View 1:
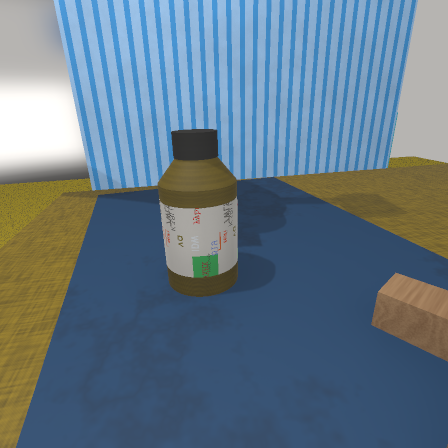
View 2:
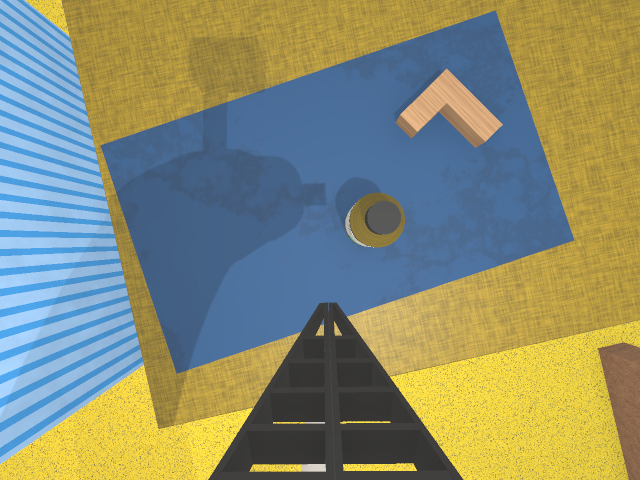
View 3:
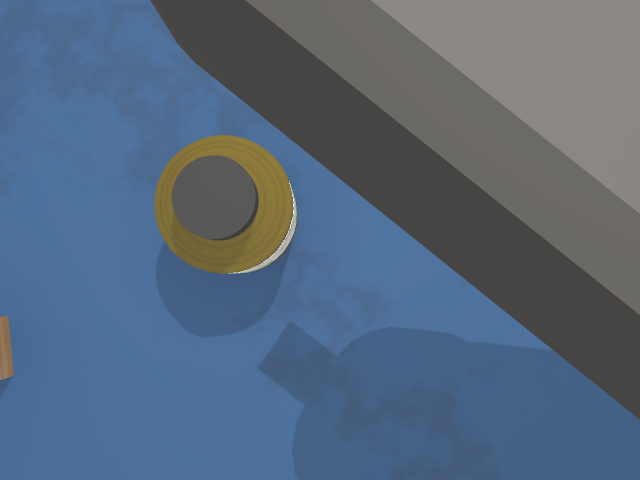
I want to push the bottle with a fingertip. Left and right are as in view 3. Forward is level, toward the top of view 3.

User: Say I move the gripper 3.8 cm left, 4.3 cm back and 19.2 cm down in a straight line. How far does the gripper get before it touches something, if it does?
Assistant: All the way
